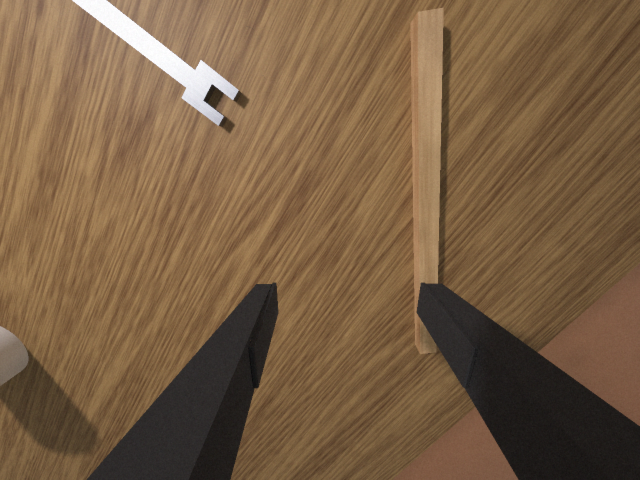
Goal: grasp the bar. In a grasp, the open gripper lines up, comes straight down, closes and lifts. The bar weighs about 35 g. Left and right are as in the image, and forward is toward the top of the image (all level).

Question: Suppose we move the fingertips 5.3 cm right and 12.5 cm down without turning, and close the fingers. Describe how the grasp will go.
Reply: A finger hits the bar on the way in.

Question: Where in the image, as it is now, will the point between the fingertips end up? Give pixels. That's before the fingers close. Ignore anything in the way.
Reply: (394, 217)

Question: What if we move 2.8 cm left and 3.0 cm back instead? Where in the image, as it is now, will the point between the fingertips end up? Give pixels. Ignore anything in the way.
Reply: (275, 362)

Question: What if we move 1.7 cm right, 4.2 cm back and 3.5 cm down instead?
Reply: (368, 328)

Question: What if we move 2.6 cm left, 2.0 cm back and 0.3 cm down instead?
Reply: (279, 337)

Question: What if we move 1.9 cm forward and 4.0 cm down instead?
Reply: (340, 220)
